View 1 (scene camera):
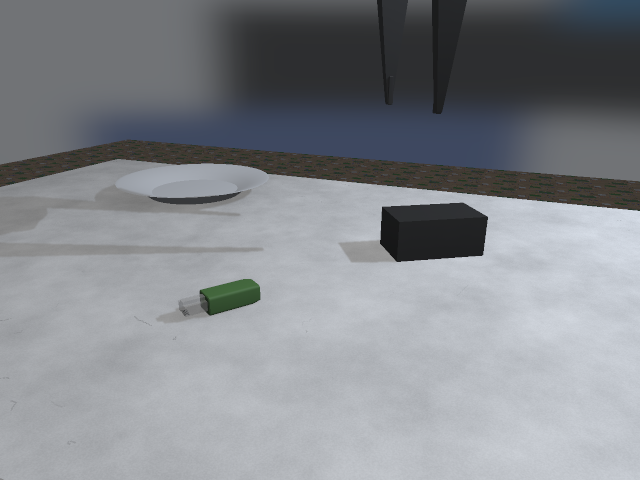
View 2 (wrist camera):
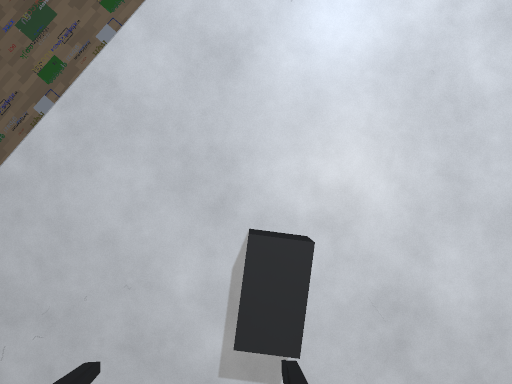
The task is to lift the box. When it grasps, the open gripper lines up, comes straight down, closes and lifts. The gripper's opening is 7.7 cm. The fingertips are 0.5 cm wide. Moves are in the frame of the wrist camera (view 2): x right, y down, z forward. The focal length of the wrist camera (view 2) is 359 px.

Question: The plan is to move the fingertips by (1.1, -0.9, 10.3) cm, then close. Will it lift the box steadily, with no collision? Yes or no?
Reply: No
